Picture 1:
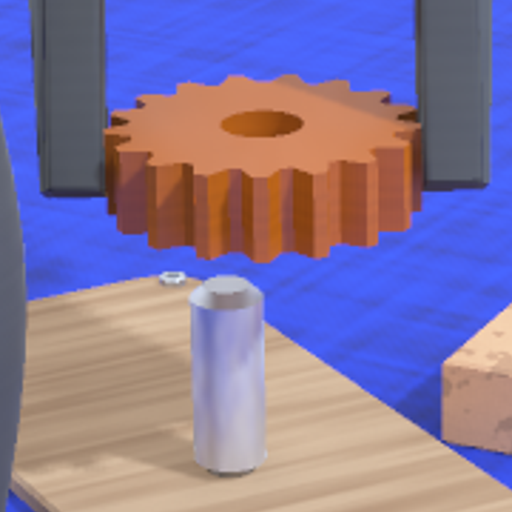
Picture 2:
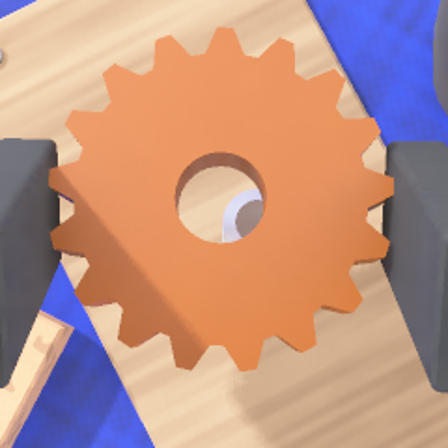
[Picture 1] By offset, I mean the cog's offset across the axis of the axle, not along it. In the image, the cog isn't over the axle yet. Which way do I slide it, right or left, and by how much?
Left, 5 mm
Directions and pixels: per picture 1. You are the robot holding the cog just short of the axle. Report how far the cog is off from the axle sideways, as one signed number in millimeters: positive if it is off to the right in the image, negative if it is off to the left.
+5 mm
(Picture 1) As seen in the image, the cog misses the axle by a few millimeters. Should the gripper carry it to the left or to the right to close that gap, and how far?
To the left, 5 mm
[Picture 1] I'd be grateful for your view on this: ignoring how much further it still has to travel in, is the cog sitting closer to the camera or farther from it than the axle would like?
closer
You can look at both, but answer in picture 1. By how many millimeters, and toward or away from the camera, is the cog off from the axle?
1 mm toward the camera.
